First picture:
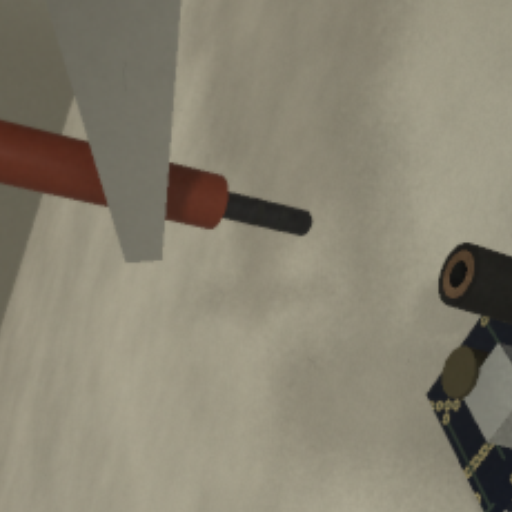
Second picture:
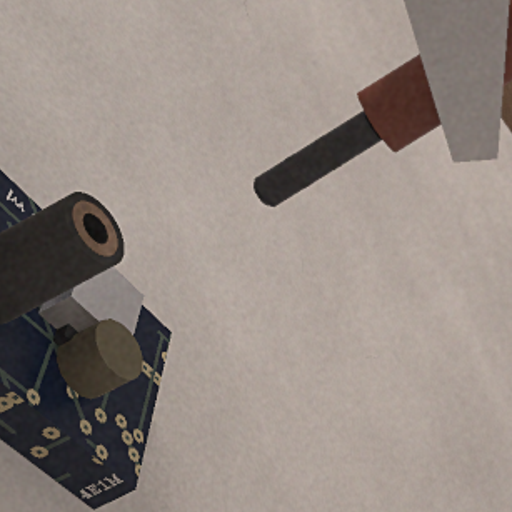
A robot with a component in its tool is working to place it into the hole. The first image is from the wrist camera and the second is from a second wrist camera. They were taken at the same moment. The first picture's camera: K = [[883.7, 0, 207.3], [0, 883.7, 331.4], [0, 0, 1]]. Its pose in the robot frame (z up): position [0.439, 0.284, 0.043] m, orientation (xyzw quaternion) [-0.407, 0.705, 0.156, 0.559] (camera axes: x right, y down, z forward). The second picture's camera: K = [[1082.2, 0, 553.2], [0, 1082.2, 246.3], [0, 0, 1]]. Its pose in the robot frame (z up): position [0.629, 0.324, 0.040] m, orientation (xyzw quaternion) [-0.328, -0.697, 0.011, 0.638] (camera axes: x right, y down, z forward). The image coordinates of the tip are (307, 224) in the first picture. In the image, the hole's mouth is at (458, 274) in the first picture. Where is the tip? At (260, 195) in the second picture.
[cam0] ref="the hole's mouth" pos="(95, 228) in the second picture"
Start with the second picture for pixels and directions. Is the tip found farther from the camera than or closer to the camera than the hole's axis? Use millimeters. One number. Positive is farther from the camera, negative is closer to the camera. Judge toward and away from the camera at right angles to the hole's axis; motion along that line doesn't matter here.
-4.8
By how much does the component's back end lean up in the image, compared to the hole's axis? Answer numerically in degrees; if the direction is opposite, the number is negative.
4
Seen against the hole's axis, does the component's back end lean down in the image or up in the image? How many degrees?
4 degrees up
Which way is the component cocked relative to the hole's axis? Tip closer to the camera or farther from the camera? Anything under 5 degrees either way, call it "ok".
Closer
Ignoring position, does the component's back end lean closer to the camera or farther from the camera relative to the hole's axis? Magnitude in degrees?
8 degrees farther
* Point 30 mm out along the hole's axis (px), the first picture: (258, 212)
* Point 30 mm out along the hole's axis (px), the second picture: (329, 101)
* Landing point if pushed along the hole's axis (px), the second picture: (99, 281)
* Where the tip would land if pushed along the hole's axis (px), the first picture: (433, 263)
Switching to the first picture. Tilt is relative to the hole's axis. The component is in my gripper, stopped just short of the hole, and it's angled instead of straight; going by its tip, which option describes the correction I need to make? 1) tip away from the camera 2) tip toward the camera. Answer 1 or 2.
2
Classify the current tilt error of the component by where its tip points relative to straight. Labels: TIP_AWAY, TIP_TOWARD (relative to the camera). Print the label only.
TIP_AWAY
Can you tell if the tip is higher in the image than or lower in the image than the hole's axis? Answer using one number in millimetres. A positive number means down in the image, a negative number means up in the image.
-0.4
